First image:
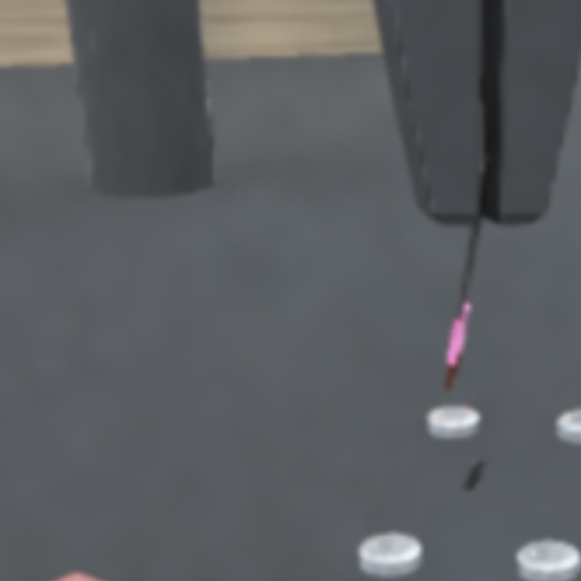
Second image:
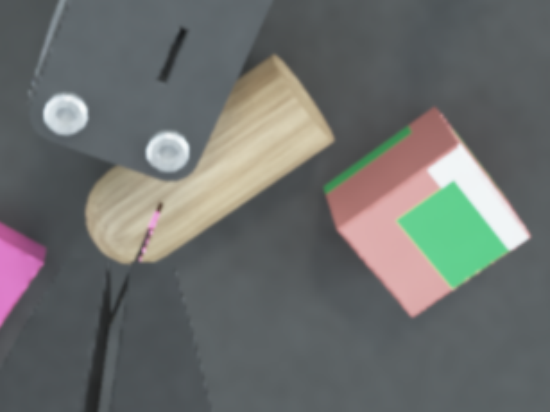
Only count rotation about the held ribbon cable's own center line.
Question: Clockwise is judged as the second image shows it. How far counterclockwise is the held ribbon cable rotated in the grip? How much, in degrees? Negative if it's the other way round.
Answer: -18

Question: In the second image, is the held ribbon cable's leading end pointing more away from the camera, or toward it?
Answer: away
